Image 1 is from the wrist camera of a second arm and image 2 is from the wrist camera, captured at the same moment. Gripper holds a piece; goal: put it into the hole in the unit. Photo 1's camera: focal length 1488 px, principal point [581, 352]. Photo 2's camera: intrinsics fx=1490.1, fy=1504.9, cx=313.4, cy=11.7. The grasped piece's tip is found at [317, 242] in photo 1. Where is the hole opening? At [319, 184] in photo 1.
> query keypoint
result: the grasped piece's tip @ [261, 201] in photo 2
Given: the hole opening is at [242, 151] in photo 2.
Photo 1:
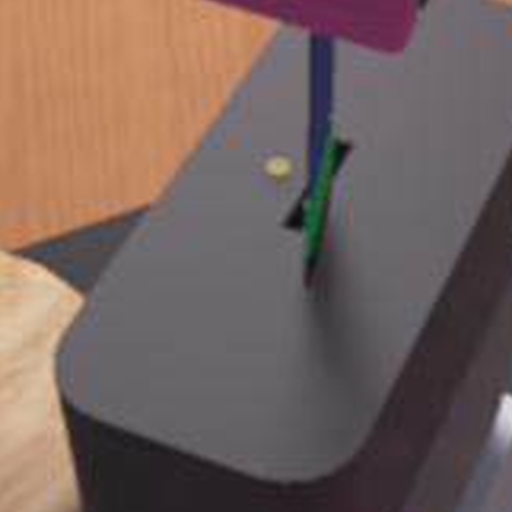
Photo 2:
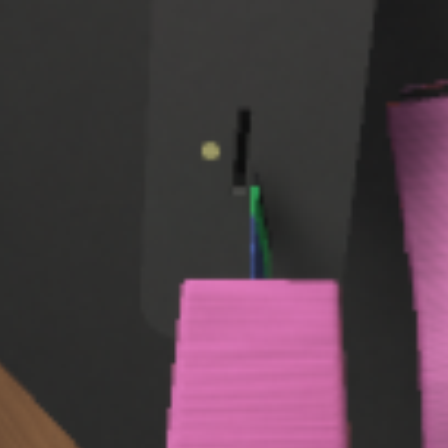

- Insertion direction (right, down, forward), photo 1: [-0.16, 0.60, 0.79]

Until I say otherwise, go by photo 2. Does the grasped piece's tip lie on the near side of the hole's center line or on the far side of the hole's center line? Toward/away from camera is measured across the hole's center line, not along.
Far side
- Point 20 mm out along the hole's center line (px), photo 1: [323, 3]
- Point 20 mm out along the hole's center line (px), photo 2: [238, 254]
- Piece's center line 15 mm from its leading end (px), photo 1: [321, 112]
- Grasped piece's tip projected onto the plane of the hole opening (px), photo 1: [317, 246]

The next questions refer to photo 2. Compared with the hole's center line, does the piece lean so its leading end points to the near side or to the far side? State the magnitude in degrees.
0°

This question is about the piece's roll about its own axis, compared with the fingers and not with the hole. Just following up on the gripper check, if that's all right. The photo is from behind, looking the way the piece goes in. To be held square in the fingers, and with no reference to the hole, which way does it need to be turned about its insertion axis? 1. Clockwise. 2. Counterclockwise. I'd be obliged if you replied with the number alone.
1

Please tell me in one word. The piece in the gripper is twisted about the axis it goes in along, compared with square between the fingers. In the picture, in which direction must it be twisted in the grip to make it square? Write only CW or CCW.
CW

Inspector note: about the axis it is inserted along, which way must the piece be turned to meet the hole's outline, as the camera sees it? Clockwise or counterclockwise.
clockwise
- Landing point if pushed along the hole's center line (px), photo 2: [261, 198]
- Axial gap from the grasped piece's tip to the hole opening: 0.5 mm
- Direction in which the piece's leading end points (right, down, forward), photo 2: [-0.02, -0.46, 0.89]

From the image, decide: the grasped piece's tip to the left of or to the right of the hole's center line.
Right

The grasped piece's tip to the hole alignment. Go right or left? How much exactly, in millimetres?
2.4 mm left
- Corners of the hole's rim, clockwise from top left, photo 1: [337, 140], [351, 145], [300, 230], [284, 225]
